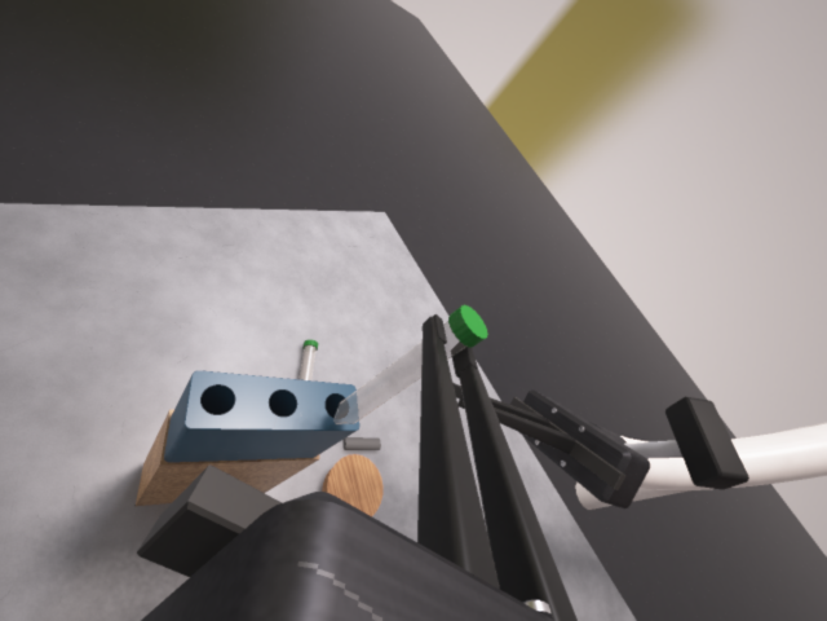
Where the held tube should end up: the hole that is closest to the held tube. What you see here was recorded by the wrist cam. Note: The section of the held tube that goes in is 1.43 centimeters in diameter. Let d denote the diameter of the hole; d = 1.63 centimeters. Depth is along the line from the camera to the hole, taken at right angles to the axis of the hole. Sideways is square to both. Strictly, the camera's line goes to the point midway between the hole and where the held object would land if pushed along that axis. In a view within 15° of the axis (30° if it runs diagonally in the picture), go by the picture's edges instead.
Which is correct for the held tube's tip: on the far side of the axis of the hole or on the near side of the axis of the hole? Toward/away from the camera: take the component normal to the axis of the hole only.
near side

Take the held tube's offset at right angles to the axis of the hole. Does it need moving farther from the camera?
Yes.

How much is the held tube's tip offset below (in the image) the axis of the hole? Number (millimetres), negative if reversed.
7

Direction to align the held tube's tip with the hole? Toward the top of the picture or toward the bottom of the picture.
up

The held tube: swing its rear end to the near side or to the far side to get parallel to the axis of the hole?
near side

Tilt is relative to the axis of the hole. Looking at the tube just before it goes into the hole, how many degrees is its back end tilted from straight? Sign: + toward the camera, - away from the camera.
-10°

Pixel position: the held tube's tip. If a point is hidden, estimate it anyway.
(336, 421)

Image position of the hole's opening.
(337, 405)

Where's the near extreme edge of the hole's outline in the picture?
(327, 413)

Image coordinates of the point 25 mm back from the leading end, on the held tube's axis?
(362, 402)

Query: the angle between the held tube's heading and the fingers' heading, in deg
78 deg

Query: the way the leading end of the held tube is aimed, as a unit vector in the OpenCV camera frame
[-0.68, 0.56, 0.48]

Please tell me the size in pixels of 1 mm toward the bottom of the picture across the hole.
1.6

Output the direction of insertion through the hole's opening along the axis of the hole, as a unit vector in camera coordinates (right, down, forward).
[-0.58, 0.51, 0.63]

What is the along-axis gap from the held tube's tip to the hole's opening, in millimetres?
3 mm

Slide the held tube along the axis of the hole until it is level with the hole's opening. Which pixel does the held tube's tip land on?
(333, 422)

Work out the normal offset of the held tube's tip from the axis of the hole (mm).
11 mm
